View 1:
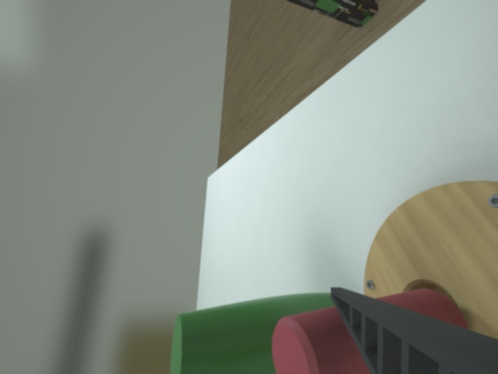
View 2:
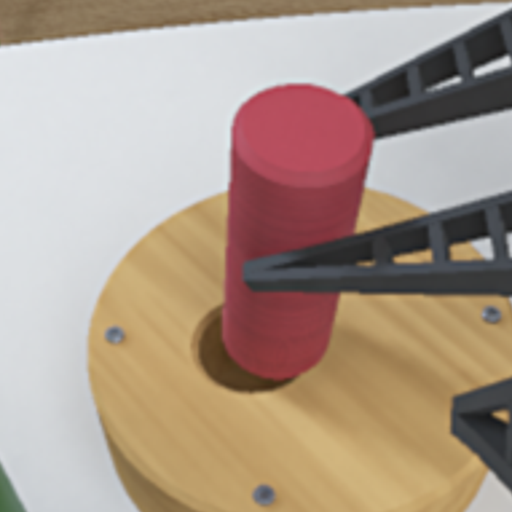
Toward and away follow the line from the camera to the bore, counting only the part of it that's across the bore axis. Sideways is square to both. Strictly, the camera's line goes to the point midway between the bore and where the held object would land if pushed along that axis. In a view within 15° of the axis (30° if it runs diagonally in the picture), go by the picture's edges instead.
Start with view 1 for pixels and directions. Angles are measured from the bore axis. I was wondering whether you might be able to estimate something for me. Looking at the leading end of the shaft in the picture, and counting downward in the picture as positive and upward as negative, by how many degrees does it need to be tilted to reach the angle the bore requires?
+7°
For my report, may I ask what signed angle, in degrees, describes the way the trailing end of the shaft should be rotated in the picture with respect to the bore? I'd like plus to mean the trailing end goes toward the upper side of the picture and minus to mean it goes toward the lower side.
+7°
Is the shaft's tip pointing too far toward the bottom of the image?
No
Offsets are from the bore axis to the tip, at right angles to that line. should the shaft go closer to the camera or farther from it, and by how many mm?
farther from the camera, 5.5 mm
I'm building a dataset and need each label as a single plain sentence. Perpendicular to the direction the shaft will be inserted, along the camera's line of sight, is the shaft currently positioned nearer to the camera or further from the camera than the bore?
It is positioned nearer to the camera.
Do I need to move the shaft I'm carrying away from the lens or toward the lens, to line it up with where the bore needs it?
I need to move it away from the lens.
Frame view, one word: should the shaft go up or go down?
up
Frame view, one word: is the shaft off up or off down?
down
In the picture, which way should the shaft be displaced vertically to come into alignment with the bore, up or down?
Up
